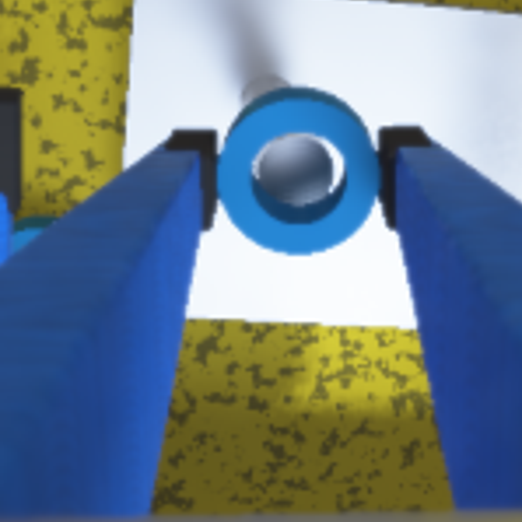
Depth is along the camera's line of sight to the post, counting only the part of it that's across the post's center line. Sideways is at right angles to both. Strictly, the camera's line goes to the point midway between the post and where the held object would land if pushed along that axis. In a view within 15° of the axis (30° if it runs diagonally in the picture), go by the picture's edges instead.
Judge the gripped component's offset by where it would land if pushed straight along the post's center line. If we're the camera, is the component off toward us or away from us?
toward us
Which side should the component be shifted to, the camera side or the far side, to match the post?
The far side, 3 mm.
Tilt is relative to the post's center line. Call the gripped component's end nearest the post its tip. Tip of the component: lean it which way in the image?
Left
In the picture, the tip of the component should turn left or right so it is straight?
left
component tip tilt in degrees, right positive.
6
